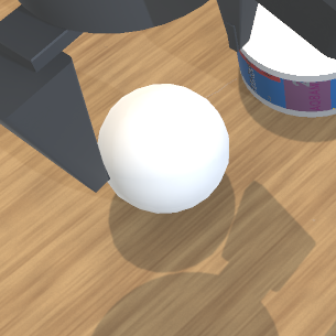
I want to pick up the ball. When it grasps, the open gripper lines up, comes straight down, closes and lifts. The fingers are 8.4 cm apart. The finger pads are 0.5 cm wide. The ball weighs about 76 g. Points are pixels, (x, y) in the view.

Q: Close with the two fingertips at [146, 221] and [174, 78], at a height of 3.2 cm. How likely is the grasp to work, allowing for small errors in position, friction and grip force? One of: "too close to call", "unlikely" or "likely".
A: likely
